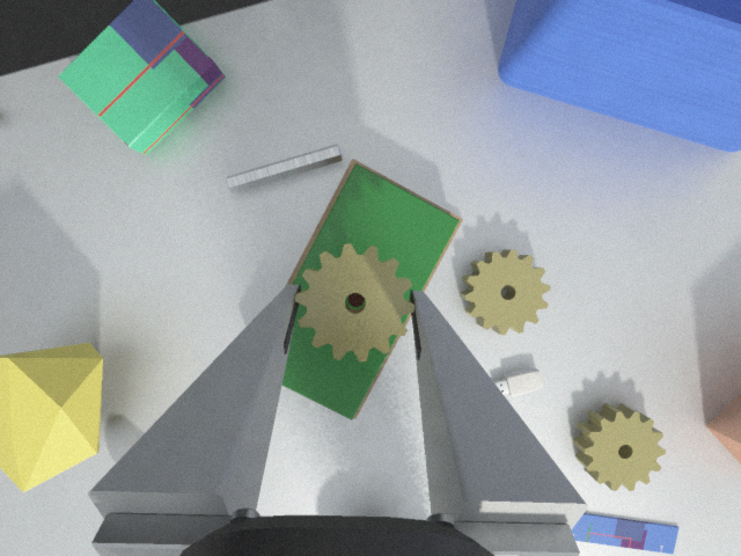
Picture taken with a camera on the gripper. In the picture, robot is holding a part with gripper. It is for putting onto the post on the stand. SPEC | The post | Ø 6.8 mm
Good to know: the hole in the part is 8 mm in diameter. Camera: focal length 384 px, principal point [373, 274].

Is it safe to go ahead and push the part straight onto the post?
Yes. It's lined up and straight, so push it straight on.
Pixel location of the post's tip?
[356, 299]
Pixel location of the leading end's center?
[355, 299]
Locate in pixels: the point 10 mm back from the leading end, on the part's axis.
[355, 302]
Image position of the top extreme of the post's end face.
[356, 290]
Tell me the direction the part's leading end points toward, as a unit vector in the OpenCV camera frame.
[-0.04, -0.05, 1.00]
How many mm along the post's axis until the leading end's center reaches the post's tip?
Unclear from nearly end-on: about 0 to 9 mm. A look from the side would help.
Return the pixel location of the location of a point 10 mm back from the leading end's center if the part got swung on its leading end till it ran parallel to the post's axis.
[355, 302]
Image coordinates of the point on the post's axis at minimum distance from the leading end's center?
[356, 299]
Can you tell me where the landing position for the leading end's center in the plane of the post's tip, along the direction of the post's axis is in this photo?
[355, 299]
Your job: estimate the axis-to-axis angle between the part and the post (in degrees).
0 degrees
